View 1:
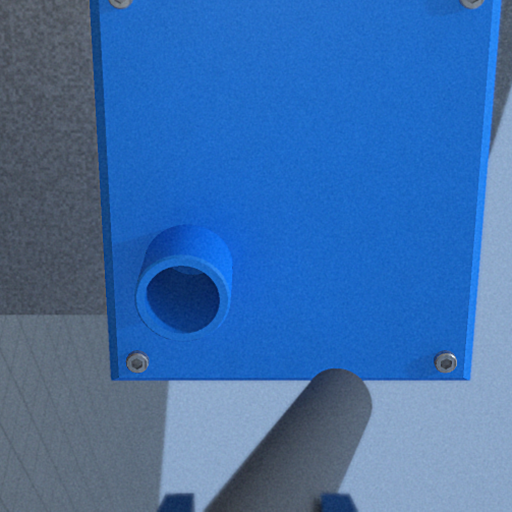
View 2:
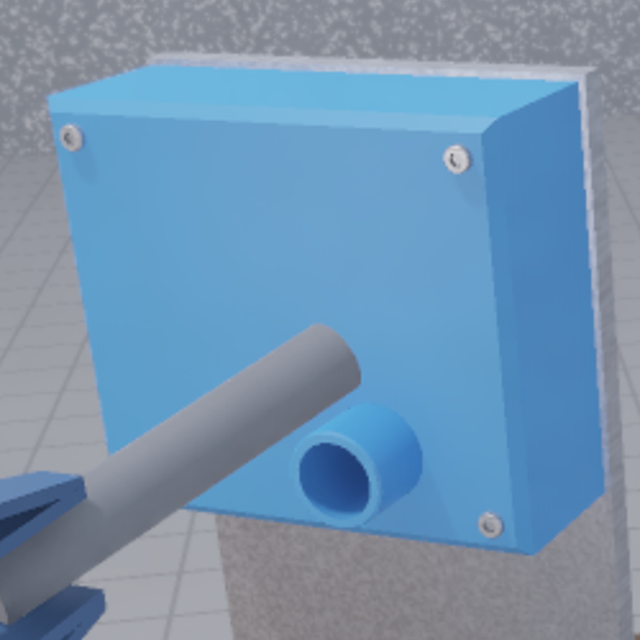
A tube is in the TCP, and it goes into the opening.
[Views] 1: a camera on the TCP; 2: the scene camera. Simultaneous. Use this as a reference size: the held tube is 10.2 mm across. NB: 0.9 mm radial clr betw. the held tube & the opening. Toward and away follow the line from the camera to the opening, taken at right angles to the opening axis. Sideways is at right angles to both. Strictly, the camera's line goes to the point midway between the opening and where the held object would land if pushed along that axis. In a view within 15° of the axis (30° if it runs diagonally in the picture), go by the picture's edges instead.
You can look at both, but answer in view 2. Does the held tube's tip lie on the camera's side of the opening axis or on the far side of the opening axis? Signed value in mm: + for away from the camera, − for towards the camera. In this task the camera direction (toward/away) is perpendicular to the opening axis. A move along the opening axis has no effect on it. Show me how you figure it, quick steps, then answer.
View 2: tip at [334, 356], opening at [334, 481]
View 1: tip at [338, 403], opening at [182, 300]
Let g be the gap along the axis, d the offset away from view 2's camera, and s the offset downward in view 2
s ≈ -14.5 mm
In view 2 it looks -9.7 mm out along the axis: 0.64 g + 0.77 d + 0.03 s = -9.7
In view 1 it looks 11.0 mm out along the axis: 0.48 g - 0.64 d + 0.6 s = 11.0
Solving: g = 11.9 mm, d = -21.9 mm
=> -21.9
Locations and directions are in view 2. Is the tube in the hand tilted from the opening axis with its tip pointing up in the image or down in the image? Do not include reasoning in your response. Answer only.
up
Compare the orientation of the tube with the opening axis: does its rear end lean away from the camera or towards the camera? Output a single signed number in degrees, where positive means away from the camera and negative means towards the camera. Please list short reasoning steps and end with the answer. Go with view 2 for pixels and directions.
Tip at [334, 356]
50 mm back along its center line: [25, 562]
If it were straight, that would be at [99, 495]
The difference has a component of 129.5 px away from the camera
At about 6.14 px/mm, that's 129.5 / 6.14 = 21.1 mm
Its rear end leans asin(21.1 / 50) = 25° that way, so its tip points towards the camera
=> 25
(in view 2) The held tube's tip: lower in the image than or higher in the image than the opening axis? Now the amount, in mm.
higher, 14.5 mm
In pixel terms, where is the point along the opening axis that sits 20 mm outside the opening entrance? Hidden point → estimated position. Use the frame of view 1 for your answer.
[169, 371]
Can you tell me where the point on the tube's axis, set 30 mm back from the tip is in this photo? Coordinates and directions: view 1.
[296, 470]
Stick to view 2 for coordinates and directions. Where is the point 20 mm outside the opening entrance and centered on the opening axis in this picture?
[257, 534]
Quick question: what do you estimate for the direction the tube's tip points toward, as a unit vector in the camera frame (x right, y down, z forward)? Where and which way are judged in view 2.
[0.64, -0.54, 0.55]
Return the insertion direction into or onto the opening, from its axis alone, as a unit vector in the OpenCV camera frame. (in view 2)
[0.36, -0.38, 0.85]
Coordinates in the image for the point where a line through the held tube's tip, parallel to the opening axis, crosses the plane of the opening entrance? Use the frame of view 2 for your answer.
[380, 330]
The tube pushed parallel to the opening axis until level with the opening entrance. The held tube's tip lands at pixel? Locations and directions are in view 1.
[331, 358]
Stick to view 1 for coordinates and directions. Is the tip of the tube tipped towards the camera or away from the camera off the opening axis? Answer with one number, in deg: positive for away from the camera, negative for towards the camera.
20
